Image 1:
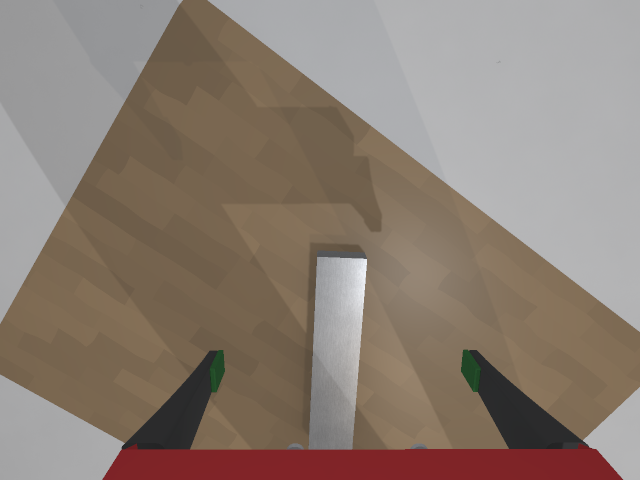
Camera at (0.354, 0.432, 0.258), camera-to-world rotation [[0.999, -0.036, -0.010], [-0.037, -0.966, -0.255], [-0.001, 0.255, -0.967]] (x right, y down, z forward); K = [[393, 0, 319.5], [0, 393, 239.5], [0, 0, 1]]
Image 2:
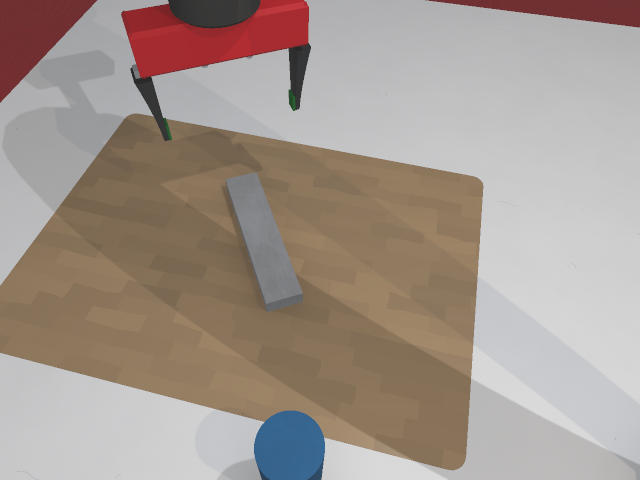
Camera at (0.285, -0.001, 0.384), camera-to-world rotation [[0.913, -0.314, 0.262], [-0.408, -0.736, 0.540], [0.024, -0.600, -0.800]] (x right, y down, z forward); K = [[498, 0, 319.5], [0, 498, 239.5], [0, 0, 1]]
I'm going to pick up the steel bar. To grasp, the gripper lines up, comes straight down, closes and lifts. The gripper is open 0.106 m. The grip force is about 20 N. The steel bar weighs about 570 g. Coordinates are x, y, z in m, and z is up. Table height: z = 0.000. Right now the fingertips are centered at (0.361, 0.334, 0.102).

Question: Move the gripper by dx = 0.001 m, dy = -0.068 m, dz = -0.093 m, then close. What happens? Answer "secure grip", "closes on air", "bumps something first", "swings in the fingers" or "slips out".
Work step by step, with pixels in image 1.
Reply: Open fingertips: (265, 372) and (412, 372)
Their height above the table: 0.009 m
Way in: clear.
The fingers overlap it by 0.006 m from their tips.
Width at the pads: 0.032 m
Once gripped, the pads press on it head-on.
Weight: about 570 g
Center of mass: (335, 356), 0.012 m horizontally from the middle of where it's gripped
The pads can hold that.
Answer: secure grip
